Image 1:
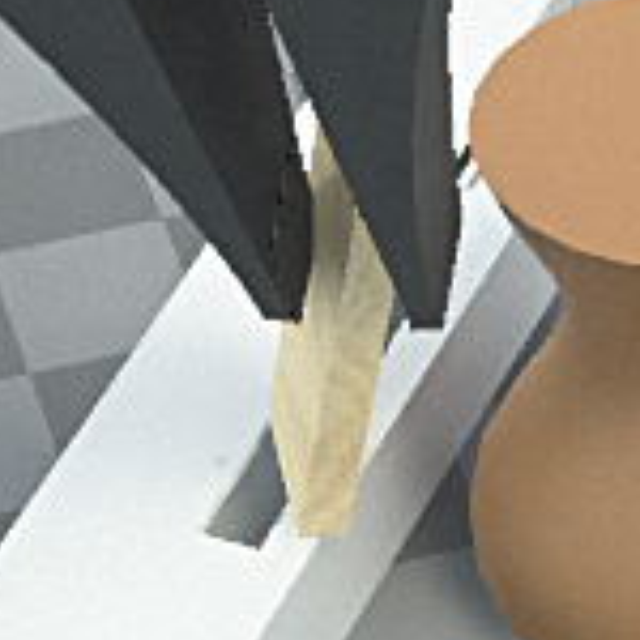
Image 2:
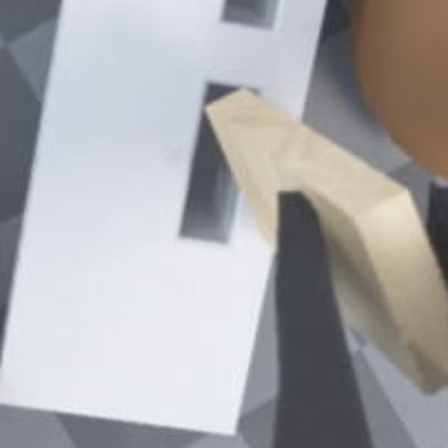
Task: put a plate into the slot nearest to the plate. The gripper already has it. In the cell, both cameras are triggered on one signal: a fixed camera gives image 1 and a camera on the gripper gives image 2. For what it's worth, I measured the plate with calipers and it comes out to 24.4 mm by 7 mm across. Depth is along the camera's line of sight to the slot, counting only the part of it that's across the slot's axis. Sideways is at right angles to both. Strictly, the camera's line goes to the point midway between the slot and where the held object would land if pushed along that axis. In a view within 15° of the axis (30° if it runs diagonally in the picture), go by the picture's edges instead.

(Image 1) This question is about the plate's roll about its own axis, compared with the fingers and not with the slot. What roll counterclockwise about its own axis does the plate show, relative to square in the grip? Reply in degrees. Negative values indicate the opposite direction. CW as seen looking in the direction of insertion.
+22
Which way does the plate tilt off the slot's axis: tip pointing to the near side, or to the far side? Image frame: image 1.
Far side
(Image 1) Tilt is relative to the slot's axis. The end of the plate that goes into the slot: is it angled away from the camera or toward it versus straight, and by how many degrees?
Away from the camera, 2°
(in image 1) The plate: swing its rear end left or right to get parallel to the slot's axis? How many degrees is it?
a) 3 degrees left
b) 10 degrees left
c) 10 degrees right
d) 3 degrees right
b
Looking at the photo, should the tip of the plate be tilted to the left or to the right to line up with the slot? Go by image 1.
To the right.
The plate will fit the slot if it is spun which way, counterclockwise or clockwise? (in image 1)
clockwise
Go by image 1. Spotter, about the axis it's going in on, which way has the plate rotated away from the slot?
Counterclockwise
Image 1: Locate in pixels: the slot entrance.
[269, 476]
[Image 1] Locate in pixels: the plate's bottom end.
[307, 472]
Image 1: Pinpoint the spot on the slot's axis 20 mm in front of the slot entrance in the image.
[262, 370]
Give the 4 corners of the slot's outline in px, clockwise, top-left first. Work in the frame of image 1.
[280, 409], [336, 424], [258, 546], [202, 530]
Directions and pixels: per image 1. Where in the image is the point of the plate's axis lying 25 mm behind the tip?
[330, 343]
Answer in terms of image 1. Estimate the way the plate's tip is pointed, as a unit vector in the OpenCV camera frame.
[-0.16, 0.66, 0.74]
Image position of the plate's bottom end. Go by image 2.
[252, 164]
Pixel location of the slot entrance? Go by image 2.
[219, 165]
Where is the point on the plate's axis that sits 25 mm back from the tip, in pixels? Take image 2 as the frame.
[308, 208]
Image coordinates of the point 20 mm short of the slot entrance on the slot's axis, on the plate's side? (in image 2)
[235, 202]
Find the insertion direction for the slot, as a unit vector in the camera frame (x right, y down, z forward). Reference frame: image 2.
[-0.09, -0.18, 0.98]
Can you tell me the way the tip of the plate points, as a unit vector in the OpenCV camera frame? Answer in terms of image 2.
[-0.26, -0.17, 0.95]
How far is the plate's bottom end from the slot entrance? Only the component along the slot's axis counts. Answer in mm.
1.4 mm
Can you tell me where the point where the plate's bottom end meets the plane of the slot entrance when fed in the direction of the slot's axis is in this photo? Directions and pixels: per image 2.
[251, 162]
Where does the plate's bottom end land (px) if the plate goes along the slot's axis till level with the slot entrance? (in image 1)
[307, 479]
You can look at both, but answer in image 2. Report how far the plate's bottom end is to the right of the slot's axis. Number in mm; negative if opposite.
+4.9
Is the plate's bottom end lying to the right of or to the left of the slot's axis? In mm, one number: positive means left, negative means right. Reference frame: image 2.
-4.9
